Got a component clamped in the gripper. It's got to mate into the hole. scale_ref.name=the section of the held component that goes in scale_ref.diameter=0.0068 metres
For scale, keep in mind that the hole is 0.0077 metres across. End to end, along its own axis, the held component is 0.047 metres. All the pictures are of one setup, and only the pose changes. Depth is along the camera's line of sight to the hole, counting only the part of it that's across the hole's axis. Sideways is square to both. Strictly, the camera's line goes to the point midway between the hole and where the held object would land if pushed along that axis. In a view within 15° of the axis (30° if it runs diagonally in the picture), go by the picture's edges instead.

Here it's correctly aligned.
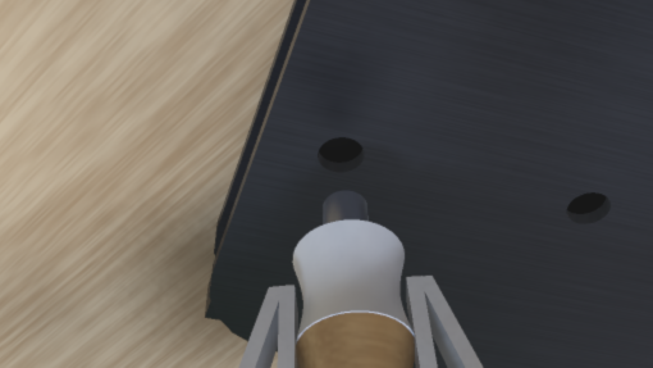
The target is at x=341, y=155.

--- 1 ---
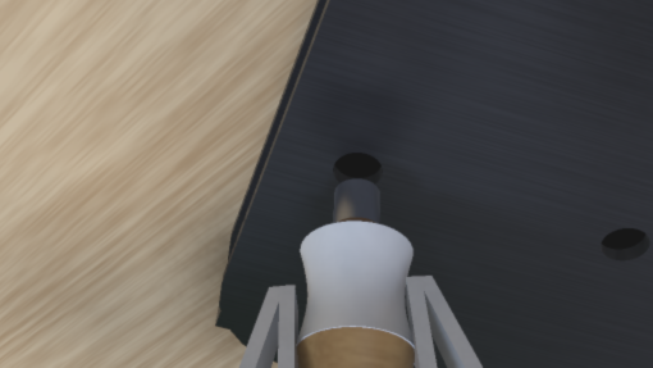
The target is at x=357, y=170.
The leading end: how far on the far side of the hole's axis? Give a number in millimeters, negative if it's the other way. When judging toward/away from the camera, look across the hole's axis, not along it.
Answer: -0.1
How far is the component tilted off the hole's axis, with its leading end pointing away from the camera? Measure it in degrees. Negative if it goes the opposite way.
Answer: -10
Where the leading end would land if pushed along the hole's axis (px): x=357, y=170
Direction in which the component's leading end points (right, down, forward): [0.04, -0.67, 0.74]

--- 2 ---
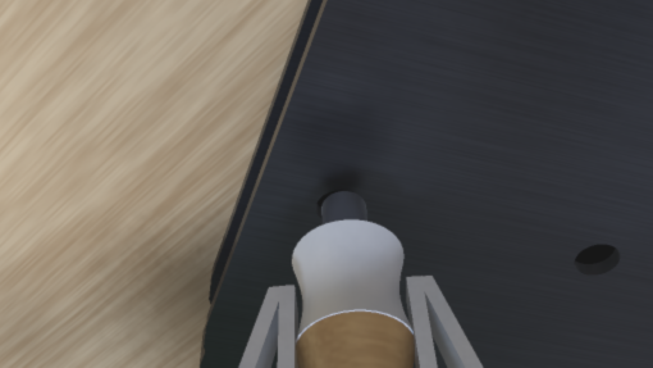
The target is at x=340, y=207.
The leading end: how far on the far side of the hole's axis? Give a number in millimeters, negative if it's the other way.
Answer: -3.3
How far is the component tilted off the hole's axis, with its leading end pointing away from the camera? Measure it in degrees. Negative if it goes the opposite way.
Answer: 1
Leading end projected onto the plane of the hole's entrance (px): x=342, y=192
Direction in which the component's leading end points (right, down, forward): [-0.04, -0.52, 0.86]

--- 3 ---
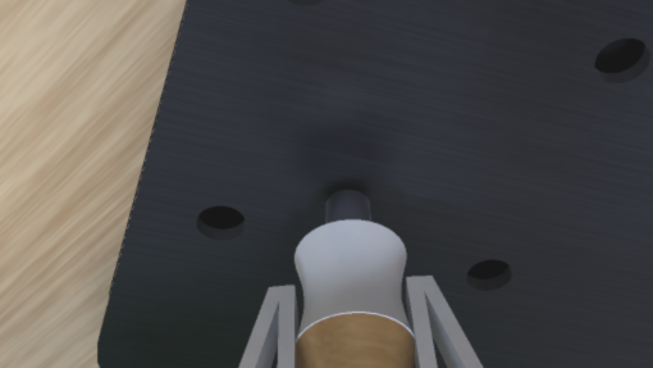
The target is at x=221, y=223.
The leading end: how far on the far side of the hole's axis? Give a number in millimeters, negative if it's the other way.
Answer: -5.0
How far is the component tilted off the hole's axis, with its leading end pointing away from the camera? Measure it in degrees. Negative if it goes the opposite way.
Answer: -1
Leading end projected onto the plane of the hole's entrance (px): x=347, y=200
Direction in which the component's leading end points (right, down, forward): [-0.01, -0.53, 0.85]

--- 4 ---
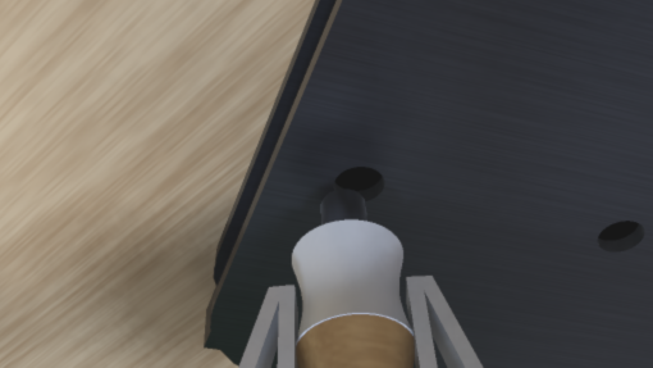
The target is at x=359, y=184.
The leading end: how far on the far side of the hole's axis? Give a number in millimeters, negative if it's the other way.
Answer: 3.5
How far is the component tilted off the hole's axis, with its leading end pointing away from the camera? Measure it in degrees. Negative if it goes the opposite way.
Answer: 1
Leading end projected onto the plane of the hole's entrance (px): x=342, y=202
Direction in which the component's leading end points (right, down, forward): [-0.04, -0.54, 0.84]

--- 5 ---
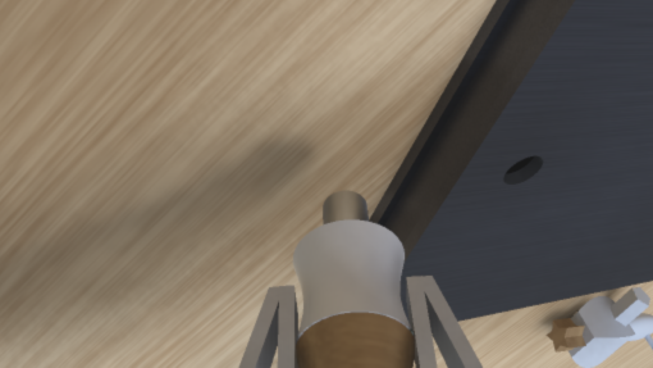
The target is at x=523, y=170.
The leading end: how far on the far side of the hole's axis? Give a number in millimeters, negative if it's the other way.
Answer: -21.0
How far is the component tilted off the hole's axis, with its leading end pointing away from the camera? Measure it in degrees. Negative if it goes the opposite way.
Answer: 18
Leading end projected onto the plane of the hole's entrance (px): x=341, y=198
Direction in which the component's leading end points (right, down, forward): [-0.03, -0.52, 0.85]

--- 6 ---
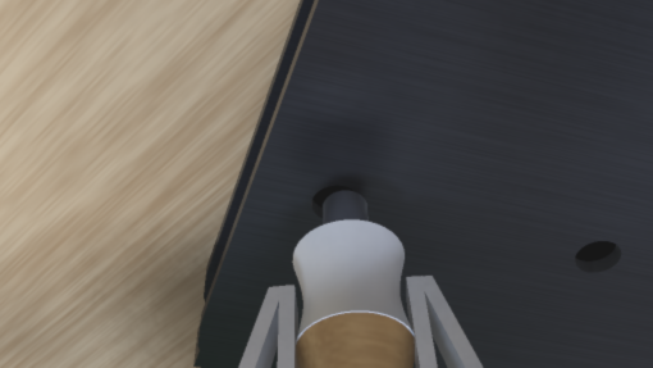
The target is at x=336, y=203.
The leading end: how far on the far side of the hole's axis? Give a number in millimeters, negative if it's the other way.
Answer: -1.2
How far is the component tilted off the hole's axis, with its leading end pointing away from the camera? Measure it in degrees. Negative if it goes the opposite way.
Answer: 0
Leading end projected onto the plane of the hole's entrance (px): x=344, y=197
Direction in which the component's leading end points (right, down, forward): [-0.03, -0.52, 0.85]
